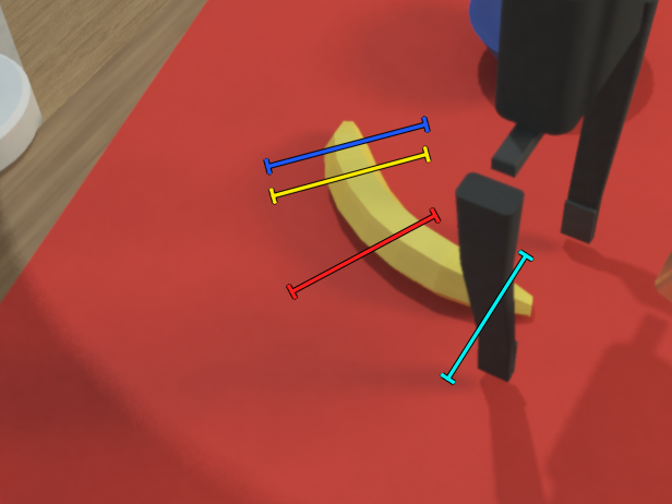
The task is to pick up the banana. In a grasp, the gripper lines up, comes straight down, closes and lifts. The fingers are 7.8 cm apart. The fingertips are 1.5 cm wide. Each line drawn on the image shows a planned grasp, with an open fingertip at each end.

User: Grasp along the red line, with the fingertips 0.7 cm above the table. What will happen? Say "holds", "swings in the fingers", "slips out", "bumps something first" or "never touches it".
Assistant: holds
